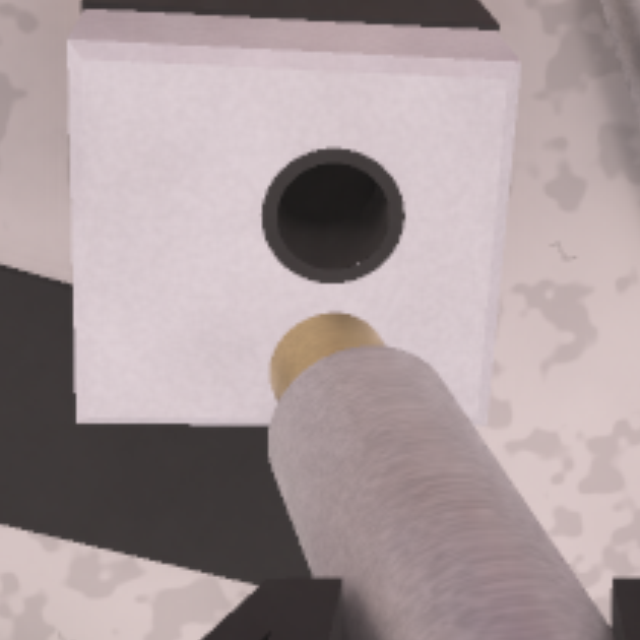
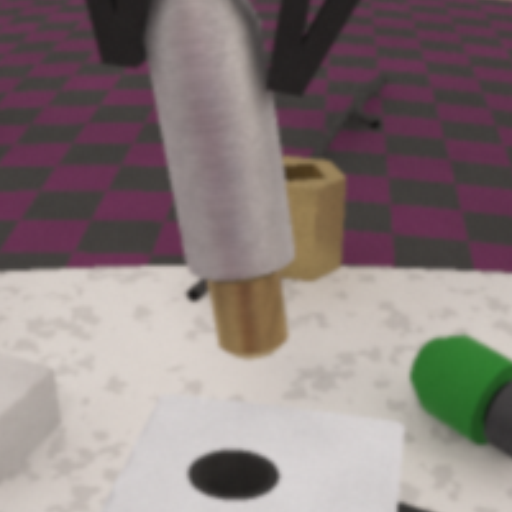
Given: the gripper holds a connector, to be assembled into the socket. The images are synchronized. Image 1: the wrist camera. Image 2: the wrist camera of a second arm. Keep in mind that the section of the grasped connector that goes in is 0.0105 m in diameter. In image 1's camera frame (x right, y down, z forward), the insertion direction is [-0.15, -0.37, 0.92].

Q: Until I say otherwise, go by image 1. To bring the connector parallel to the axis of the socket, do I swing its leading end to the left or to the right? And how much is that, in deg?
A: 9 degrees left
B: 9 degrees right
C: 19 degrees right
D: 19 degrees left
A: B
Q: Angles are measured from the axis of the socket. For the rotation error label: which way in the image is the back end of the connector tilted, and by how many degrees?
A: Right, 9°
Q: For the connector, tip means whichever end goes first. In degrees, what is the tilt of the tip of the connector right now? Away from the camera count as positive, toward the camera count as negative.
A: -2°
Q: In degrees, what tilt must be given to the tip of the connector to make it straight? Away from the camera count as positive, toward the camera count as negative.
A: +2°
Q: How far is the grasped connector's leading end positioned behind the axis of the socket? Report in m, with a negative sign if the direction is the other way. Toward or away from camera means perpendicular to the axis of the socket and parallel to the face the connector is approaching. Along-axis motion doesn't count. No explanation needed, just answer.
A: 0.0070
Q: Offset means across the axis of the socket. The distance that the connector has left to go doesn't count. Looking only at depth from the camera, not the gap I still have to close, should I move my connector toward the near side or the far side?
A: Toward the near side.
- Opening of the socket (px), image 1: (333, 217)
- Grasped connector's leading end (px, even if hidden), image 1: (325, 360)
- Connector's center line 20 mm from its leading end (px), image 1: (381, 469)
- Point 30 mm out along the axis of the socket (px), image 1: (354, 340)
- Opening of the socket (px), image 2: (233, 474)
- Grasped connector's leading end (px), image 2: (254, 348)
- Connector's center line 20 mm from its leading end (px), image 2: (234, 220)
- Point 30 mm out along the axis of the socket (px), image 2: (237, 290)
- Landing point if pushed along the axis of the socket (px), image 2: (251, 450)
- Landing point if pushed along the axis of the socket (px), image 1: (316, 286)
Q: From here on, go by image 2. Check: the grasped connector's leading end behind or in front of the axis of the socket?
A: Behind
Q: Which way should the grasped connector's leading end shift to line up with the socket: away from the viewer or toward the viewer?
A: Toward
